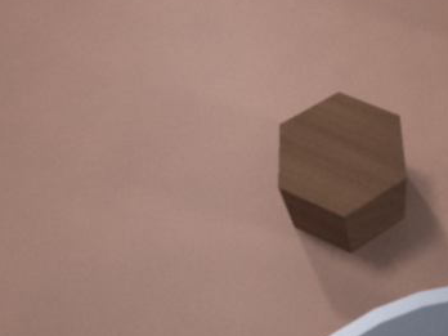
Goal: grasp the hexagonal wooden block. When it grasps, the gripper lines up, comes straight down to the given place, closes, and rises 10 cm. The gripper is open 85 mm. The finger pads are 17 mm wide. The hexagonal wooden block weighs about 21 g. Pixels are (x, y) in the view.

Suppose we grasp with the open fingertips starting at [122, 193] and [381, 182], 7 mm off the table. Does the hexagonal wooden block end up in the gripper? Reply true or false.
false
